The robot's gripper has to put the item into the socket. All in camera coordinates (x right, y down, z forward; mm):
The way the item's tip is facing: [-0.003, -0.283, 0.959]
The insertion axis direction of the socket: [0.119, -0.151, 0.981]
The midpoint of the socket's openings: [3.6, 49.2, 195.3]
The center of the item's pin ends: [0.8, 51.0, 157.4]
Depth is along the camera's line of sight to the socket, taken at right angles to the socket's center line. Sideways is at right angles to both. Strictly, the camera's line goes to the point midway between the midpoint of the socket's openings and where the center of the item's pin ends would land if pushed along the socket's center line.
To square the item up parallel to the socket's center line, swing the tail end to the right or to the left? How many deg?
left, 8°
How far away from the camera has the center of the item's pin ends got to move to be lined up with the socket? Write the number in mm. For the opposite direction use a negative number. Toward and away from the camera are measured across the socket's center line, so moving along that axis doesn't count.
4.3
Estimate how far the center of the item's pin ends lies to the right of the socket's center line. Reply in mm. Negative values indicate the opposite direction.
0.8
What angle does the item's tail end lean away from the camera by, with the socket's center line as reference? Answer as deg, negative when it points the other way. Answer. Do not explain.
6
